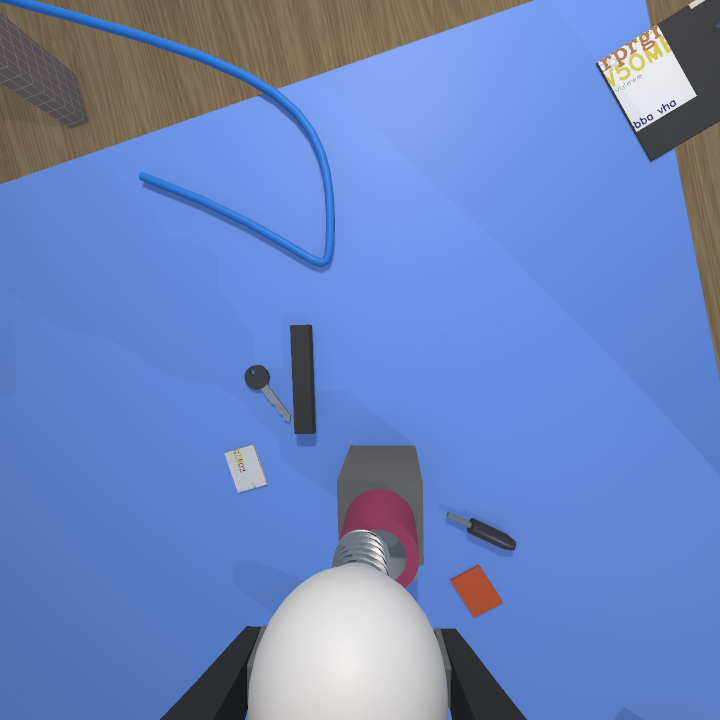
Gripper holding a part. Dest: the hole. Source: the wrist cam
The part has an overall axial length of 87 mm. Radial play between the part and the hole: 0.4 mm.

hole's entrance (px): (377, 556)
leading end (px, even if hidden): (362, 554)
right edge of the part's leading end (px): (387, 558)
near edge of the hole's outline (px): (380, 529)
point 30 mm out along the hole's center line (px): (374, 608)
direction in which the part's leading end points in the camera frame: [0.07, -0.03, 1.00]

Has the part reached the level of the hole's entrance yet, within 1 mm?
yes
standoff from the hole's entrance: 0.7 mm
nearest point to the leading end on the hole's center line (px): (377, 557)
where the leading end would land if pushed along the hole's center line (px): (362, 553)

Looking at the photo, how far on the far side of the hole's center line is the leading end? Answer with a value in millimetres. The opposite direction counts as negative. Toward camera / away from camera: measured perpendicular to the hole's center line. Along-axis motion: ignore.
-0.5

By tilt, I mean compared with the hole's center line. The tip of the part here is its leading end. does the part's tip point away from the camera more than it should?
yes

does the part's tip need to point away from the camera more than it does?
no

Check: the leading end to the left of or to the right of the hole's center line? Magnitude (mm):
7.3 mm left

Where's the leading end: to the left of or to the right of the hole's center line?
left

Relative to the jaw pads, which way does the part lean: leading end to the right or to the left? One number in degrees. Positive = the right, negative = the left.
3.6
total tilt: 2.6 deg
